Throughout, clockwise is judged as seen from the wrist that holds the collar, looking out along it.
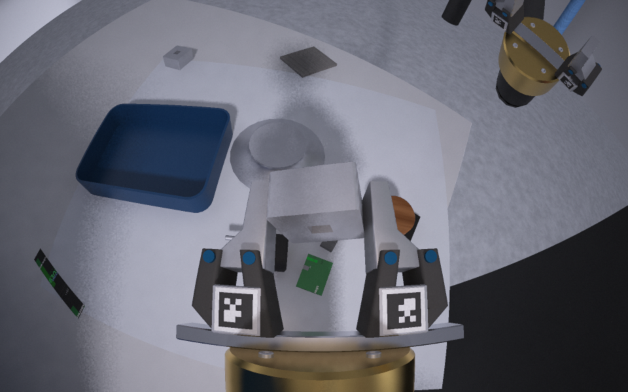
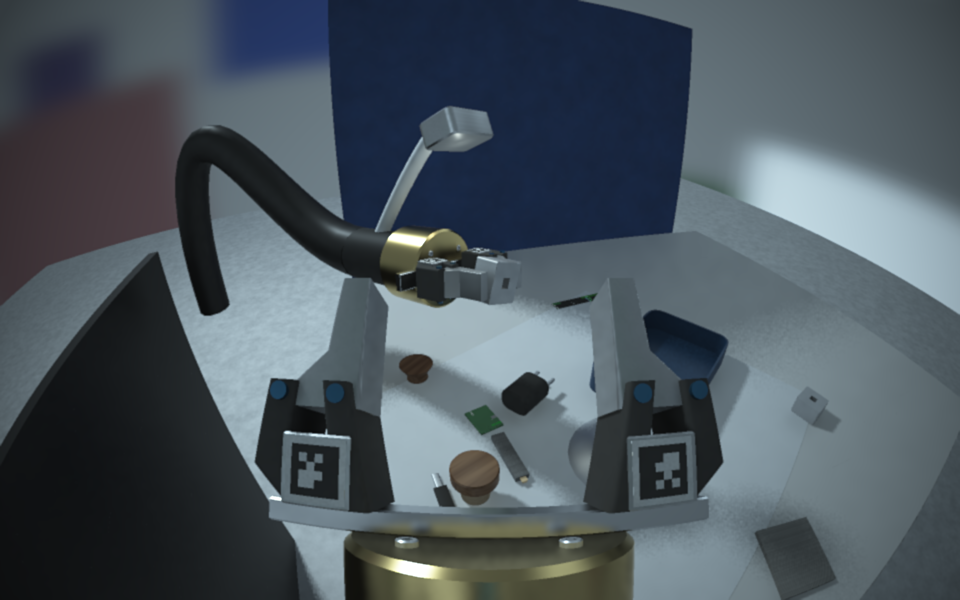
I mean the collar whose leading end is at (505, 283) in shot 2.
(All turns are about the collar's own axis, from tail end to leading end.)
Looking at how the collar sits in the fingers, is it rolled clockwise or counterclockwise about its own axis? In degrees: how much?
12° counterclockwise
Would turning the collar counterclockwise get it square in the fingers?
no
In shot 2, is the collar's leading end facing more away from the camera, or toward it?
toward
